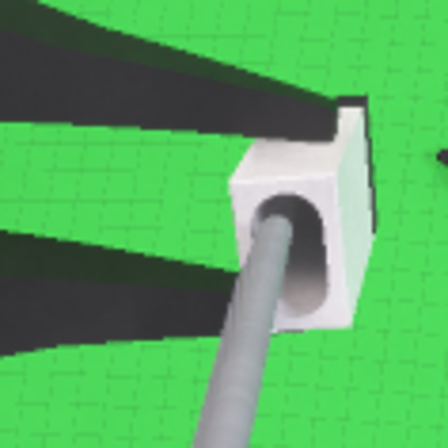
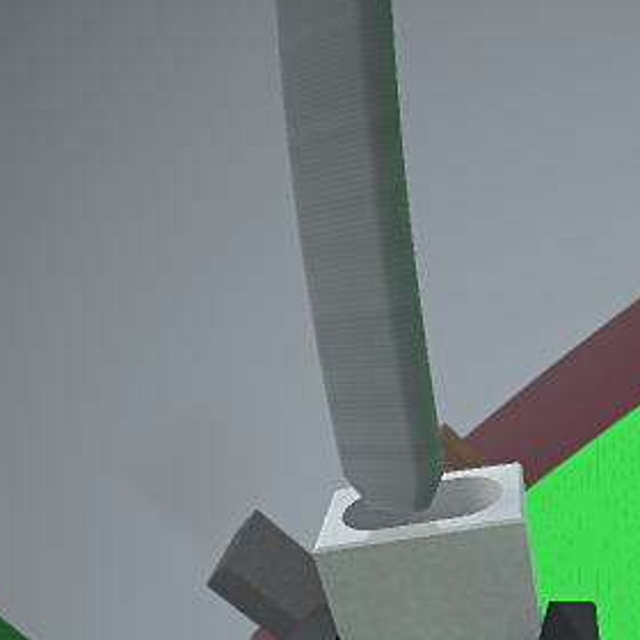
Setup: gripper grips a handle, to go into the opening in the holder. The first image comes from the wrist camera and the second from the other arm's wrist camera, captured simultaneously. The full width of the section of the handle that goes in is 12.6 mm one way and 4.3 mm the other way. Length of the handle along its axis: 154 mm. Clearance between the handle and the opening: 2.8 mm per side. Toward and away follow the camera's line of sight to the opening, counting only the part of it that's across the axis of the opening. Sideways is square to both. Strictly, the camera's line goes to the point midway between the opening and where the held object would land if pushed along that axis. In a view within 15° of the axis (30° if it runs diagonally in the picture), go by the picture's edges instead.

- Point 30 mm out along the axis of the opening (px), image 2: [374, 229]
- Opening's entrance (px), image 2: [421, 502]
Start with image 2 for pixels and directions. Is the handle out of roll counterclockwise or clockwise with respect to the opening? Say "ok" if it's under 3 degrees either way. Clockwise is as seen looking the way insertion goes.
Clockwise
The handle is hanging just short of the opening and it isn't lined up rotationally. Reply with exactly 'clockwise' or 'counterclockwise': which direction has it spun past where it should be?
clockwise
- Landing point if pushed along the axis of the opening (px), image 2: [402, 516]
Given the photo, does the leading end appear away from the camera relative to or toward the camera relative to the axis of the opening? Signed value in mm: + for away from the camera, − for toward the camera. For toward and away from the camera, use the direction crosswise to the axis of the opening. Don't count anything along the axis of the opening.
-2.5
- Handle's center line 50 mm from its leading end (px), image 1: [225, 417]
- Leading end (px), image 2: [399, 505]
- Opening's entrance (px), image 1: [290, 256]
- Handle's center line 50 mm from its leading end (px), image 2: [333, 23]
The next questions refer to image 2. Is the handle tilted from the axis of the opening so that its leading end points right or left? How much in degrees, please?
Left, 1 degree
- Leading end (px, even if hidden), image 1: [266, 248]
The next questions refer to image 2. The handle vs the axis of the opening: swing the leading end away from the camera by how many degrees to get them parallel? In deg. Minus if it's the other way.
+4
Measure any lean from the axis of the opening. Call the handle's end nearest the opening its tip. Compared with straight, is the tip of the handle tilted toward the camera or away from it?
The tip is tilted 4° toward the camera.
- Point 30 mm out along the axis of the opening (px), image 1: [253, 348]
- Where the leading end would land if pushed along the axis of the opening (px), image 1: [267, 244]
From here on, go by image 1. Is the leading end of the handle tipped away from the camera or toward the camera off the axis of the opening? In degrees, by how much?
Away, 2 degrees
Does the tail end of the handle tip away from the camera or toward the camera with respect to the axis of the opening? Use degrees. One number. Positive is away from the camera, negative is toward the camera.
-2
